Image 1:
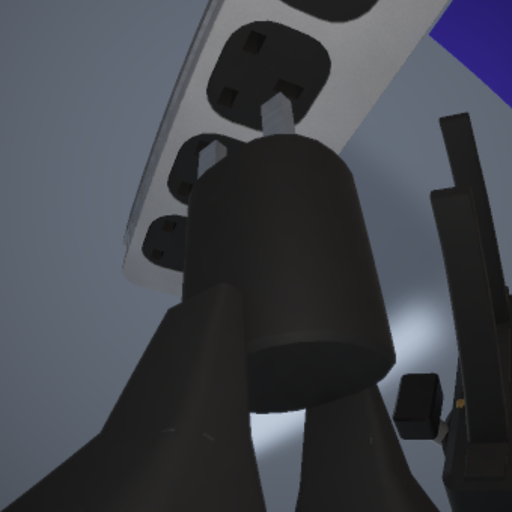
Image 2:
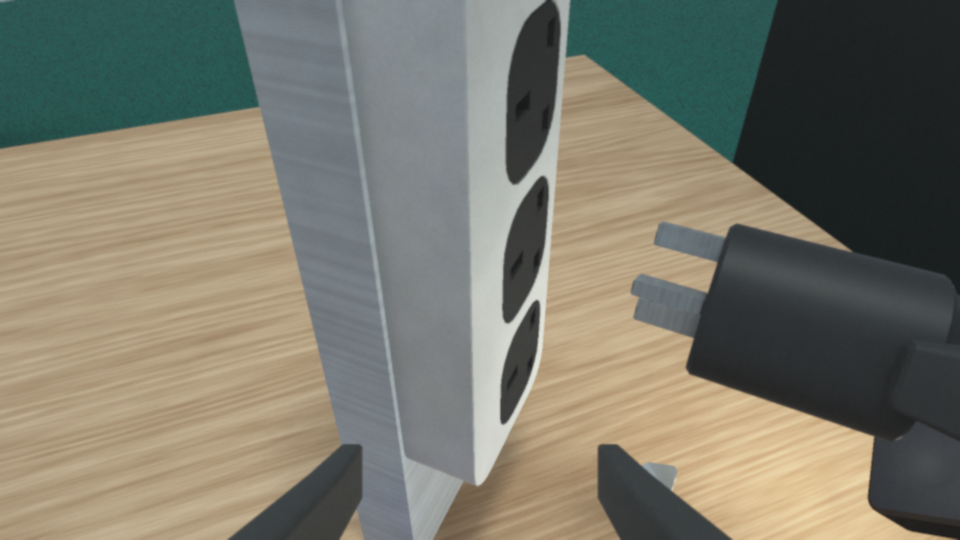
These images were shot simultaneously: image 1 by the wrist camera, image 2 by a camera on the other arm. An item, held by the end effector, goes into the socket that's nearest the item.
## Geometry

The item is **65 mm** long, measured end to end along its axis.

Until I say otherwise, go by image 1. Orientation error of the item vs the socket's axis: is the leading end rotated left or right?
Left
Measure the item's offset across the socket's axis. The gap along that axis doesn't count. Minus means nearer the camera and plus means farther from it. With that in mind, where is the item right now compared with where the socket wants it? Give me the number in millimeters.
+0.9 mm
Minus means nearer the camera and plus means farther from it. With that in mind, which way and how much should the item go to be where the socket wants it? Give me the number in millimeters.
-0.9 mm
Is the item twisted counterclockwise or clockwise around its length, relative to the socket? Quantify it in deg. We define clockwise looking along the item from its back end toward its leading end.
25° clockwise
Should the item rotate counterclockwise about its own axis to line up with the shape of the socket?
Yes
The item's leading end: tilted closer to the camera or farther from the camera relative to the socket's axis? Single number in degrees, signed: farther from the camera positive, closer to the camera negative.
-1
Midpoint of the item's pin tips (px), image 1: (267, 146)
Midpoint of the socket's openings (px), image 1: (267, 81)
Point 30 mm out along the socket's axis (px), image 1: (268, 138)
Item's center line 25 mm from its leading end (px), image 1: (272, 217)
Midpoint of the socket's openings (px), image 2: (526, 250)
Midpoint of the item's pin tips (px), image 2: (640, 277)
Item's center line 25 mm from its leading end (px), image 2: (737, 305)
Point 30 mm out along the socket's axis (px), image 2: (631, 278)
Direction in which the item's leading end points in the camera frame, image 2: [-0.89, -0.28, 0.35]
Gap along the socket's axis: 32.1 mm
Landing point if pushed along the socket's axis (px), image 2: (526, 247)
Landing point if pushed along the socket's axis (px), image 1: (266, 83)
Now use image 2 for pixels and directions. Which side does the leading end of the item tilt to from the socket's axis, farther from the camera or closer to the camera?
Farther
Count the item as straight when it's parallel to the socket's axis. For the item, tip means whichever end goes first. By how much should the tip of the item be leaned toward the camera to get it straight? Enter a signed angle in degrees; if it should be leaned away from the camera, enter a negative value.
2°
